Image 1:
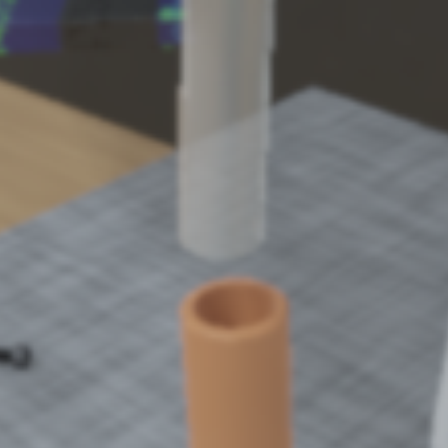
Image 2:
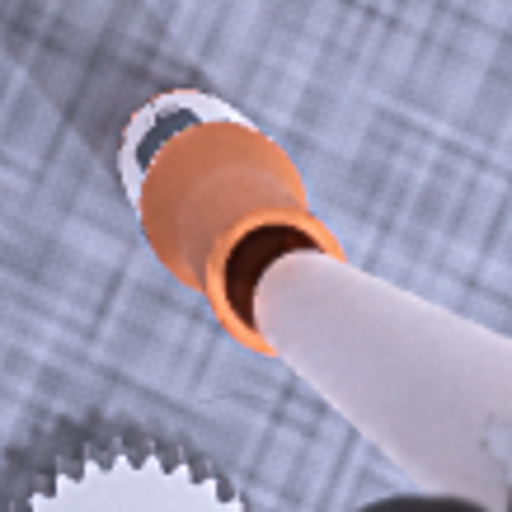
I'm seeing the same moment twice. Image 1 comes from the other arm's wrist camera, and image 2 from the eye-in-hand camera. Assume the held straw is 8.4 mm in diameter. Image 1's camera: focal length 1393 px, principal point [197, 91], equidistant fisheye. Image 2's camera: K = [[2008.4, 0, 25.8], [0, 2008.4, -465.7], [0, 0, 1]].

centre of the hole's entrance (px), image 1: [234, 305]
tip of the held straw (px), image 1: [221, 237]
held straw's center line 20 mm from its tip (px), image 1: [225, 61]
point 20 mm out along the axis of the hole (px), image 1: [225, 138]
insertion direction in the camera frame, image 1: [0.05, 0.91, 0.41]
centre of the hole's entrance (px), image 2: [277, 280]
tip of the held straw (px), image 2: [307, 307]
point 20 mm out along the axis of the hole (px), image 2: [311, 325]
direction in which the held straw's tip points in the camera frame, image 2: [-0.01, 0.28, 0.96]
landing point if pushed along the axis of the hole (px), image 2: [292, 288]
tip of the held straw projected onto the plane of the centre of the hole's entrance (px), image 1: [225, 310]
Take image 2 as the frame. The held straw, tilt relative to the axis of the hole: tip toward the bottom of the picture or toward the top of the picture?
down
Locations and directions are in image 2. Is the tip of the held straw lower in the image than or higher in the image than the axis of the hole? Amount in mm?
lower, 0.6 mm
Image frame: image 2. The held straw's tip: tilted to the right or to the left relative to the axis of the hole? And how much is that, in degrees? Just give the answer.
0°
